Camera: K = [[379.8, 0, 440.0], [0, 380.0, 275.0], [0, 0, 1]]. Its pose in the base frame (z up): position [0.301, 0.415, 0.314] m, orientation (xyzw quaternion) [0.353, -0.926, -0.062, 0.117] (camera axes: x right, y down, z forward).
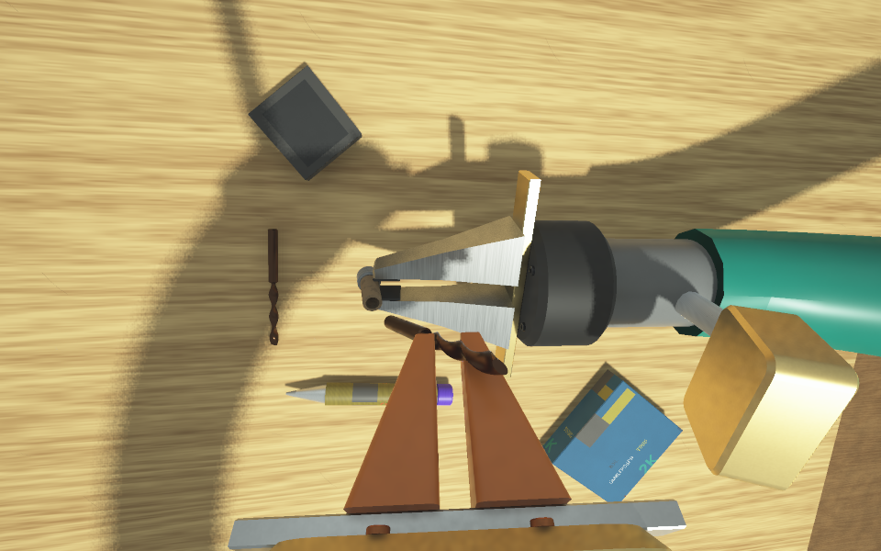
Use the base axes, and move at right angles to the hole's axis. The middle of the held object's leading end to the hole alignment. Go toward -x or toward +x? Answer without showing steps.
+x
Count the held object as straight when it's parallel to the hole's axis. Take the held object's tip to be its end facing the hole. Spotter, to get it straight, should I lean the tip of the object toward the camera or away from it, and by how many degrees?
Toward the camera, 22°
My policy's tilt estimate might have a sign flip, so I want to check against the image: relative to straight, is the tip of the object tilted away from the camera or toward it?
The tip is tilted away from the camera.
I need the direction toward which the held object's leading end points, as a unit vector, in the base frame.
[0.13, 0.31, -0.94]
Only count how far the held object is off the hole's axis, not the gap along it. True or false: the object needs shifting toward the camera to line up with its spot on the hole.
False
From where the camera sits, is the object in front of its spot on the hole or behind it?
in front
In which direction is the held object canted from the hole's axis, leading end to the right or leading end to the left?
Left
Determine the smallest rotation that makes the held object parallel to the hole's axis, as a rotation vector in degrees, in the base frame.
[-26, -6, -5]
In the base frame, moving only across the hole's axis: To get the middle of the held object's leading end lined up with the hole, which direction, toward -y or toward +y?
+y
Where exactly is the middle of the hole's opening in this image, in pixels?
[372, 303]
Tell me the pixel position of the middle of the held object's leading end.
[390, 321]
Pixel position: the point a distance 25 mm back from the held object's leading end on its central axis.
[412, 330]
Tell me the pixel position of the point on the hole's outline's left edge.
[365, 304]
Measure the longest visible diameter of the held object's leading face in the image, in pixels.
11
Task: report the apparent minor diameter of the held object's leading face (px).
10
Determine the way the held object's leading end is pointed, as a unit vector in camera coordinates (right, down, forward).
[-0.46, -0.03, 0.88]
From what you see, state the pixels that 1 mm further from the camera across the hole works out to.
1.7
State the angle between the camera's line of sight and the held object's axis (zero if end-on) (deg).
22
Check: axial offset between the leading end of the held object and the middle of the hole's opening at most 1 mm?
No
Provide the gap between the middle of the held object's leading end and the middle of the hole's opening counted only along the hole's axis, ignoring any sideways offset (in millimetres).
22.4
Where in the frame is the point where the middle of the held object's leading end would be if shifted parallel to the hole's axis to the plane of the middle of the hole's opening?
[384, 297]
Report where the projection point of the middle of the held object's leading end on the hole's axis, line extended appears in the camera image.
[376, 328]
